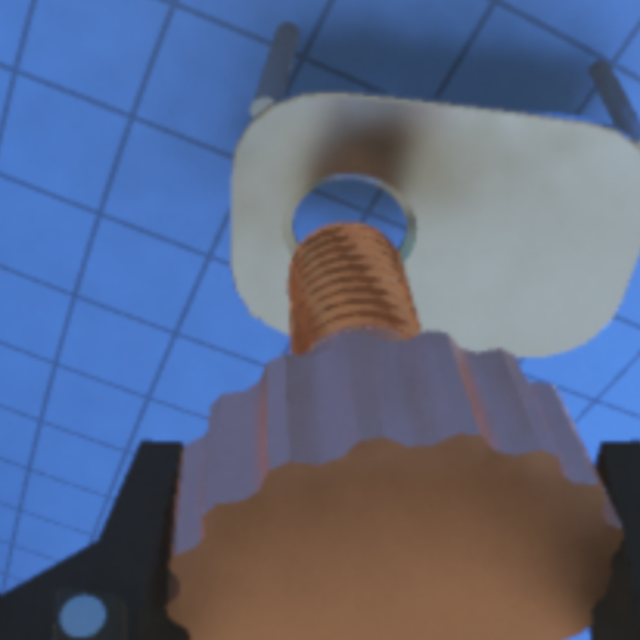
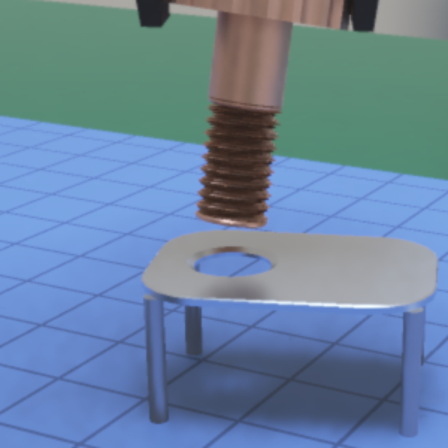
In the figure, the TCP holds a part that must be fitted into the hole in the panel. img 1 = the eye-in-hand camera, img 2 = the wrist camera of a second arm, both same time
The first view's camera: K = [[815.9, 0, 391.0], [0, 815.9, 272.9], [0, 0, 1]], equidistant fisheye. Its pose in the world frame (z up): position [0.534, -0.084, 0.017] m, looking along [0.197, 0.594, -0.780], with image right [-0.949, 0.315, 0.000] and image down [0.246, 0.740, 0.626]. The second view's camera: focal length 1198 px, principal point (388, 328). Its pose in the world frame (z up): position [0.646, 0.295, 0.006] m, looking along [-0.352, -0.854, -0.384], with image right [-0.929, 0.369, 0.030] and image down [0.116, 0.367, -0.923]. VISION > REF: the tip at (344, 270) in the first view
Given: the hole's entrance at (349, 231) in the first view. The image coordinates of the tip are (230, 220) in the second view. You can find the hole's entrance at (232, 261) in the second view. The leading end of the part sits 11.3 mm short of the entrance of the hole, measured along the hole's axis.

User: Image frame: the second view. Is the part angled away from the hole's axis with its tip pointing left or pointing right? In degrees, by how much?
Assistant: Left, 8°

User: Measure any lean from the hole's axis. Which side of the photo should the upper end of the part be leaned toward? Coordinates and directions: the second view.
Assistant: The left.

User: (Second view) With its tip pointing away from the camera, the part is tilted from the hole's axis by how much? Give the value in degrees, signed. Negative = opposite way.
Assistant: -8

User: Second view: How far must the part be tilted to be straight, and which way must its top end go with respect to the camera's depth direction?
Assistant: 8 degrees, top end toward the camera

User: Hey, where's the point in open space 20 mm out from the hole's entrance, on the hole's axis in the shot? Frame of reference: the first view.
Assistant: (344, 303)

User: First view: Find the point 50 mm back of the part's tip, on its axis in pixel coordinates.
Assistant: (379, 478)

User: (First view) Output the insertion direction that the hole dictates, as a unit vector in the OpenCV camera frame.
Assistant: [0.00, -0.63, 0.78]

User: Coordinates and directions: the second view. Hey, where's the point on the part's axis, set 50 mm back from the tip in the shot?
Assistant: (254, 30)

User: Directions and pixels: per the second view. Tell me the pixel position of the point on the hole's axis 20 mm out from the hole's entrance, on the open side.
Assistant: (231, 189)

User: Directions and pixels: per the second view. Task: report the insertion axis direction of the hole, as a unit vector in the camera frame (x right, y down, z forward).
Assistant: [-0.03, 0.92, 0.38]

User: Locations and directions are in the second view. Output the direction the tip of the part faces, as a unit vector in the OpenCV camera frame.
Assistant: [-0.15, 0.96, 0.23]

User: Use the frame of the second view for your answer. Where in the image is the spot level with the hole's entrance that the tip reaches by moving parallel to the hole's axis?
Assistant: (231, 261)

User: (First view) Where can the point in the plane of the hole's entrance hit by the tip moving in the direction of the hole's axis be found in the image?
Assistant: (347, 231)

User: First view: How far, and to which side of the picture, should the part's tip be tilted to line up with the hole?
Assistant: 7° to the right

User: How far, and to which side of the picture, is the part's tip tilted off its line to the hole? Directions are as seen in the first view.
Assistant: 7° to the left
